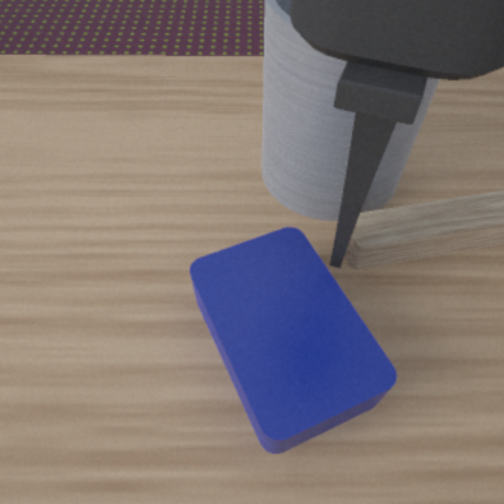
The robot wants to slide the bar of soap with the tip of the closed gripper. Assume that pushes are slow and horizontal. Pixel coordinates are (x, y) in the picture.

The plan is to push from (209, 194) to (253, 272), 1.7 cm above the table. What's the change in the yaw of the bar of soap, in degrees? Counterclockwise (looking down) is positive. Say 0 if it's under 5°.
0
